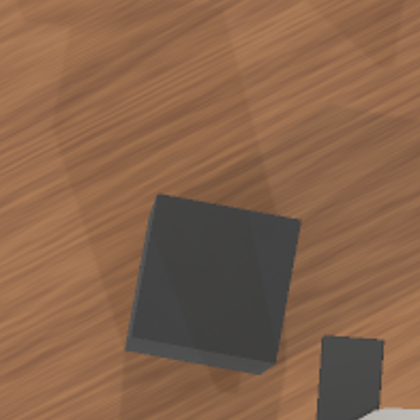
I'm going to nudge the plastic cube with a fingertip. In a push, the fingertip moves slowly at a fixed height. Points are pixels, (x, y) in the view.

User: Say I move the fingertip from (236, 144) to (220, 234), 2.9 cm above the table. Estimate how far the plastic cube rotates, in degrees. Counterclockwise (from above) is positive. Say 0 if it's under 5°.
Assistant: 0
